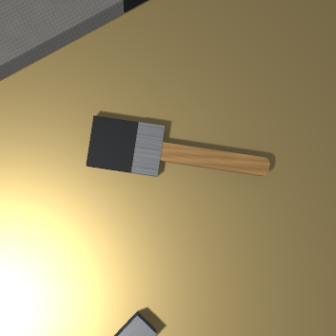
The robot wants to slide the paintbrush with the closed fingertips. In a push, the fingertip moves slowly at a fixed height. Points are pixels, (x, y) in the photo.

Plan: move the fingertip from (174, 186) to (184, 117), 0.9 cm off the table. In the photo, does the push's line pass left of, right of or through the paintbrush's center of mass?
Right of it

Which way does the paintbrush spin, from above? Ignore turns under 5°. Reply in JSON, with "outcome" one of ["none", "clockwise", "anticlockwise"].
{"outcome": "anticlockwise"}
